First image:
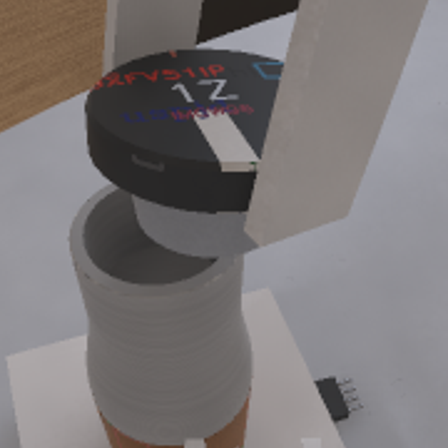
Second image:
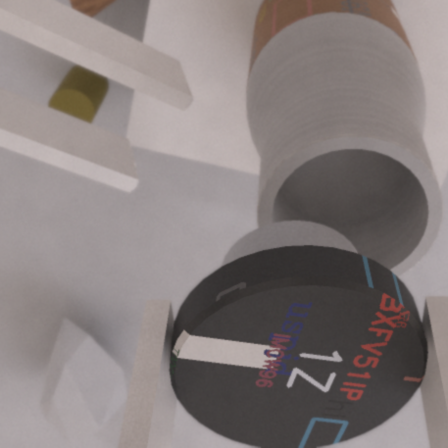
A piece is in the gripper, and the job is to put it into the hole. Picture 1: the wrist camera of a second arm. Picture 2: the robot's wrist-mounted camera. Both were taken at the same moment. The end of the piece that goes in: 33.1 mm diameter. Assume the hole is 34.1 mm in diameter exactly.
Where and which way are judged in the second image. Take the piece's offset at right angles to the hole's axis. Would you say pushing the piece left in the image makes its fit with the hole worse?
Yes
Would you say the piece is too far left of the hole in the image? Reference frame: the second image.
Yes
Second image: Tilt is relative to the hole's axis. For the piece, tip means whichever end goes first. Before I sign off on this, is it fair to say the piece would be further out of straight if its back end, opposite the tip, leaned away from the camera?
Yes
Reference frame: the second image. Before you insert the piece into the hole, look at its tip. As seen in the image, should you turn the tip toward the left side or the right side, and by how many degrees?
The right side, 3 degrees
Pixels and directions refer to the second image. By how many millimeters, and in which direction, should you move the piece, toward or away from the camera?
4.8 mm toward the camera
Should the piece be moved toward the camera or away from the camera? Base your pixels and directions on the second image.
toward the camera
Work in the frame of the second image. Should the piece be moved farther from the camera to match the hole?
No
